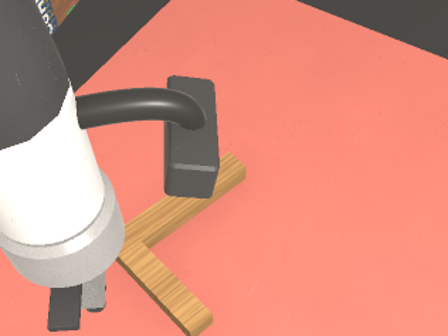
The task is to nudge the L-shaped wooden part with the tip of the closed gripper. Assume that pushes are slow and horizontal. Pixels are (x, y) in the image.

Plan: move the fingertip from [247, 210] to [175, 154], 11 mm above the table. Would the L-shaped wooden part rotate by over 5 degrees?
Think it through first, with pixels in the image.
In the image, it goes mostly left.
The center of mass is at [173, 238].
The push's line passes above the center of mass.
Pushing left, above the center of mass, turns it counterclockwise.
Answer: Yes
